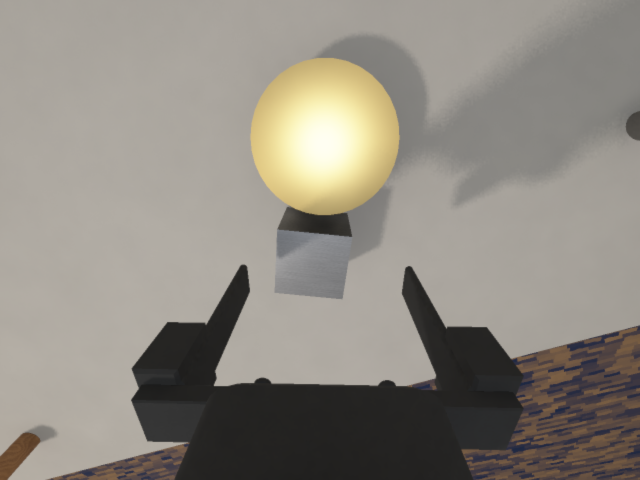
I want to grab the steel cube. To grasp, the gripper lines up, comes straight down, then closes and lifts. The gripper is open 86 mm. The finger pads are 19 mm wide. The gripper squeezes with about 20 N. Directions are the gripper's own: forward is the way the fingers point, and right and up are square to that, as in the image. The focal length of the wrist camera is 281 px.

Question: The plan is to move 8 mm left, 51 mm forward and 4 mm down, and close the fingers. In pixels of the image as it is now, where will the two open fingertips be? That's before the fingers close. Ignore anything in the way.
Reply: [256, 246] and [374, 248]

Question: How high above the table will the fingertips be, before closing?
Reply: 19 mm

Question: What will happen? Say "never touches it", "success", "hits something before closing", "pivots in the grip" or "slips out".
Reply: success
